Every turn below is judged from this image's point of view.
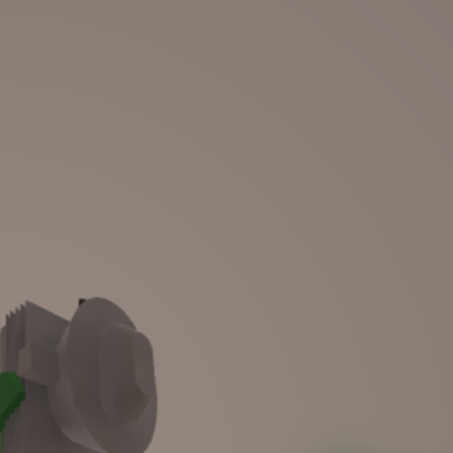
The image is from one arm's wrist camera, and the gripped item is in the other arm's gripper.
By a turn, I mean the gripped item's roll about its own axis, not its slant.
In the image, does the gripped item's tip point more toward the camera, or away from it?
toward

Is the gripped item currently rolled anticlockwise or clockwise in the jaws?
clockwise

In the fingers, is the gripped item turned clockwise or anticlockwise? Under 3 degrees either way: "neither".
clockwise
